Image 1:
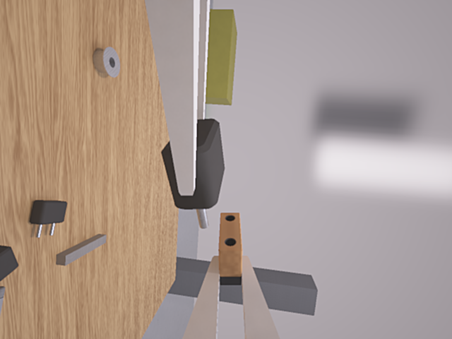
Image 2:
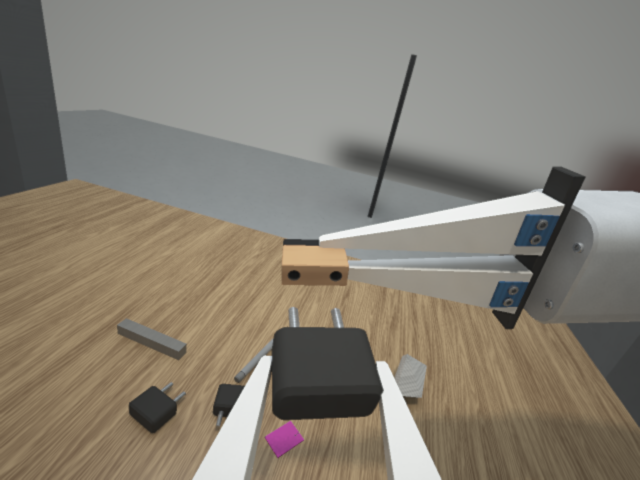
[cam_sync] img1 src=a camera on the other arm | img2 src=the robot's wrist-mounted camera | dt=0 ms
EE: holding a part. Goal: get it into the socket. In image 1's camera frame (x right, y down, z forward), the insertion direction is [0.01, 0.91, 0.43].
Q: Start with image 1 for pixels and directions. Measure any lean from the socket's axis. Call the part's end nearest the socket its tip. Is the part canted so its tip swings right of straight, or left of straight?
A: Right
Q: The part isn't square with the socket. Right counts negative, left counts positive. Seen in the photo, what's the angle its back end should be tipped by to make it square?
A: -5°
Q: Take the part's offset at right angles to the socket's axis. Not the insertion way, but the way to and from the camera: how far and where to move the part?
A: 0.8 mm closer to the camera
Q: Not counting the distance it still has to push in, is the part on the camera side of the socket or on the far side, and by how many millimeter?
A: On the far side, 0.8 mm.
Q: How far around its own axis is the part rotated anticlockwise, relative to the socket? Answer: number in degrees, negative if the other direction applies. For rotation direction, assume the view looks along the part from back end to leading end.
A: -5
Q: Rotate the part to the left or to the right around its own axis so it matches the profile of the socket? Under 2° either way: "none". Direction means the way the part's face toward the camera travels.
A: right
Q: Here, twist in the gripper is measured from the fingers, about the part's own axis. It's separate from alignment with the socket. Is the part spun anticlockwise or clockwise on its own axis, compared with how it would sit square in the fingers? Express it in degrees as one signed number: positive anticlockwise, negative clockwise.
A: -9
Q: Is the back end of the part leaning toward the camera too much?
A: Yes
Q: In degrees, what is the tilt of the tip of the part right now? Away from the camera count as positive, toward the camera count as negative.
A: +4°
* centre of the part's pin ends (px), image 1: (207, 213)
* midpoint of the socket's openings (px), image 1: (230, 229)
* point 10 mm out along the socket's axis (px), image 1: (230, 213)
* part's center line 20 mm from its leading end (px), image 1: (201, 179)
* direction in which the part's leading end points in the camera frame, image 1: [0.10, 0.87, 0.49]
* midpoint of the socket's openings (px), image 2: (315, 275)
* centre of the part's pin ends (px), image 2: (314, 310)
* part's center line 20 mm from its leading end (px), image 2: (320, 347)
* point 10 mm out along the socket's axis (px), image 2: (316, 289)
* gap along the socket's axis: 10.1 mm
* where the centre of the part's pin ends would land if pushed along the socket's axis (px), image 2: (313, 295)
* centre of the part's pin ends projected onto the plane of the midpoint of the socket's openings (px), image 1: (208, 229)
